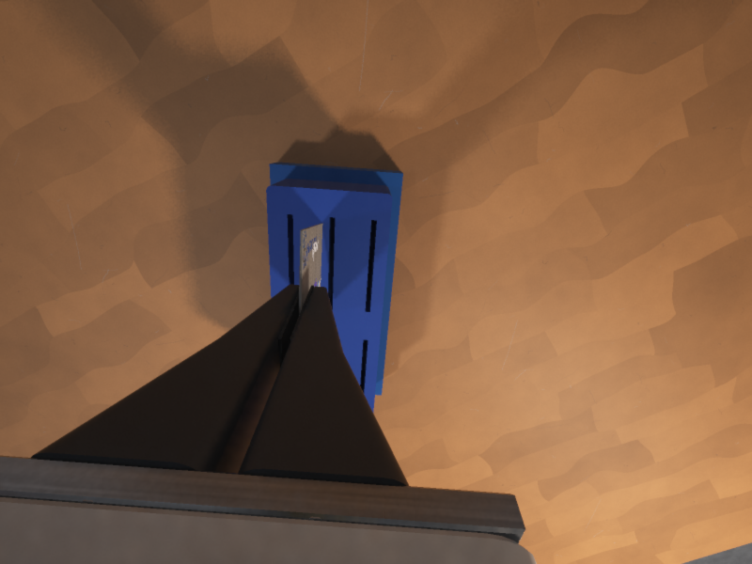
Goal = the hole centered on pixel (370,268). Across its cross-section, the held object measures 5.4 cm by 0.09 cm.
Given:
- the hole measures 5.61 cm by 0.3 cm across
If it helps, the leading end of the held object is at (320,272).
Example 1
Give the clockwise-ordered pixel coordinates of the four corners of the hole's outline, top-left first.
(371,219), (376,220), (370,312), (365,311)

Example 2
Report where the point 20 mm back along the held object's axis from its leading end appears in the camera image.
(317,278)

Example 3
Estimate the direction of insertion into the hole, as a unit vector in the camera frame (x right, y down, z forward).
[-0.01, -0.37, 0.93]

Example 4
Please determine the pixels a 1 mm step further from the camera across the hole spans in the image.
1.6

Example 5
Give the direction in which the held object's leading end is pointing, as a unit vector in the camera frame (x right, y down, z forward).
[-0.08, -0.18, 0.98]

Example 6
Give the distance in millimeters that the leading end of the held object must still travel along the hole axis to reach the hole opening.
6 mm

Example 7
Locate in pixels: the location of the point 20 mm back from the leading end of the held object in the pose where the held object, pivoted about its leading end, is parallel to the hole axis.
(314,285)

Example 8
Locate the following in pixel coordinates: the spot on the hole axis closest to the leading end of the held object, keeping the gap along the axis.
(370,271)

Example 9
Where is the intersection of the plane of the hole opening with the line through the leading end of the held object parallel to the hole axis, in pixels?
(321,268)

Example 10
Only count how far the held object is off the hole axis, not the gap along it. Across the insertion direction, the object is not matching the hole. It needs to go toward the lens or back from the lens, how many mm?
Toward the lens, 6 mm.

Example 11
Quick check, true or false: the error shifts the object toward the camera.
False

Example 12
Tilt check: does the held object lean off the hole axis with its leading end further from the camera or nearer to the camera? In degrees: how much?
12 degrees further

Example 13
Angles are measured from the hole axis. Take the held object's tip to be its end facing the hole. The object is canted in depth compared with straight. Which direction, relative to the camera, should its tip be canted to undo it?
Toward the camera

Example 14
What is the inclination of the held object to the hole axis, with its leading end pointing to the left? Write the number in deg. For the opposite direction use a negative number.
2

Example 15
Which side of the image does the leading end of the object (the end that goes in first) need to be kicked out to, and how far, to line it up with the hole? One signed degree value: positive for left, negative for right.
-2°

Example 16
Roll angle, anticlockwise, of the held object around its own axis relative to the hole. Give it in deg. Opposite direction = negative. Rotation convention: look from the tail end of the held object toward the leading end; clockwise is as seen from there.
0
